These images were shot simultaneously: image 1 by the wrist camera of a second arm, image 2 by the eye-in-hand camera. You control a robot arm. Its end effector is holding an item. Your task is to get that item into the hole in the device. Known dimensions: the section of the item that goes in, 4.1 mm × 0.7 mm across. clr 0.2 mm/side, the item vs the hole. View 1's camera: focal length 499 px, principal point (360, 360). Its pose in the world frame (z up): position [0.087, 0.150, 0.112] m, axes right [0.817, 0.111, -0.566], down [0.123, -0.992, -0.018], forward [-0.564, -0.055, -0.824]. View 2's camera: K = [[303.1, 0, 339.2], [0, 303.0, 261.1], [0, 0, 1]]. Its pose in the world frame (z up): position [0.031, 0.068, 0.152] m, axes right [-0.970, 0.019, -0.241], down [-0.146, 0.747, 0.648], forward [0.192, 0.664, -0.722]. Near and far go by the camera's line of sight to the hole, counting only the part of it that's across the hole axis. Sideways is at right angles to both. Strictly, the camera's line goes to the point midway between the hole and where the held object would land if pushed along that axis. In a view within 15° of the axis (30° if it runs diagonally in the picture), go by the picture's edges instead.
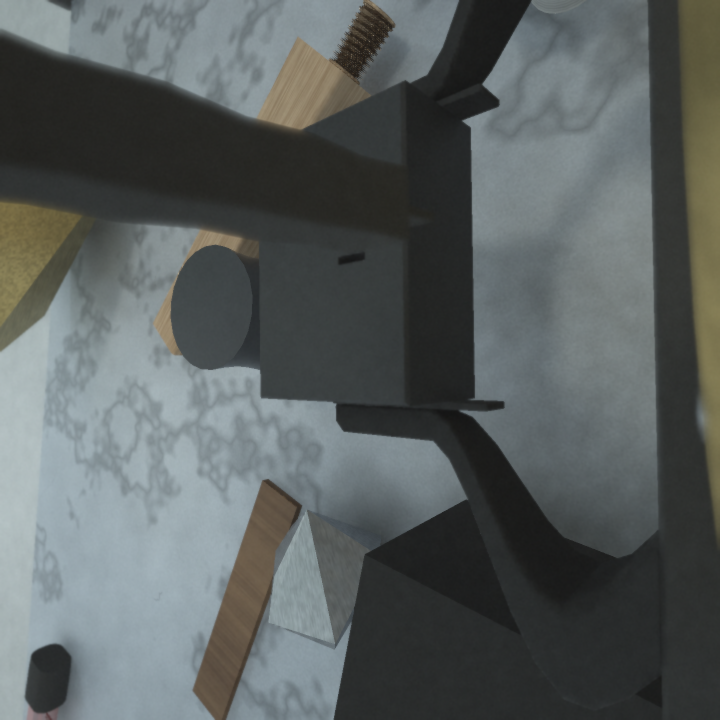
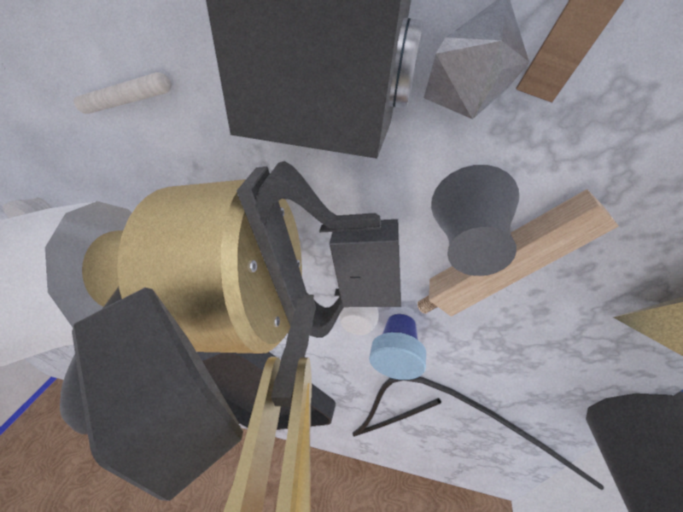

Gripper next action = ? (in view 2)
Tilt the item's tail end 4° away from the viewer, pivoting on its leading end. Shift the item 17.4 mm to the right and 4.2 mm toward the viewer. Then push it straight in.

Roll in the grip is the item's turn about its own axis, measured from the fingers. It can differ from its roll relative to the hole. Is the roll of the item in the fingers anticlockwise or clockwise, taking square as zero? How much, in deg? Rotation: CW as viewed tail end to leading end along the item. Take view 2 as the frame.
5° anticlockwise

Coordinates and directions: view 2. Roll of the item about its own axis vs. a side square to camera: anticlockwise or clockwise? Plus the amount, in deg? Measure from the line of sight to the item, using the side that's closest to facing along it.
Hard to tell from this view: somewhere between 10° anticlockwise and 44° anticlockwise. A closer look or another angle would help.

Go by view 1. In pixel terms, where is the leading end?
(415, 221)

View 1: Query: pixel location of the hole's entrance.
(351, 258)

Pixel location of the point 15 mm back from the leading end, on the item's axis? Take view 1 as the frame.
(269, 187)

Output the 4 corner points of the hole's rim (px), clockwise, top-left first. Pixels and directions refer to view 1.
(338, 256), (364, 251), (364, 259), (338, 264)

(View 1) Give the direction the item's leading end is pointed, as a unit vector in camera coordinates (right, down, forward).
[0.70, -0.06, 0.72]

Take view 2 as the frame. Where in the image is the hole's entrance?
(355, 277)

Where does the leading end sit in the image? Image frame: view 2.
(309, 295)

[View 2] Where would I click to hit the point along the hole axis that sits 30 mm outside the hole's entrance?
(347, 334)

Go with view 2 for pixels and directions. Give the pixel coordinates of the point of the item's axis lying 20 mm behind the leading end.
(299, 333)

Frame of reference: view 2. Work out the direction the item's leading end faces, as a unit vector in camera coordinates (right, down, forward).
[0.09, -0.59, 0.80]

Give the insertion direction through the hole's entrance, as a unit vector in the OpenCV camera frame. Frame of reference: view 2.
[0.13, -0.64, 0.76]

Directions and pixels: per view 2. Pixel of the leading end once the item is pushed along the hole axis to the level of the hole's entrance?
(314, 275)

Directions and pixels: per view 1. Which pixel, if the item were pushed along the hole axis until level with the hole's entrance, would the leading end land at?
(480, 245)

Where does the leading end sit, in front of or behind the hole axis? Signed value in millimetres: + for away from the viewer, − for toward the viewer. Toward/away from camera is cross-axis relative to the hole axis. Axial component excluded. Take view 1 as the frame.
-17.1

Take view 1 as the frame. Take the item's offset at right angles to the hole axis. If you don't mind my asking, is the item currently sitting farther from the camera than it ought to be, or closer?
closer
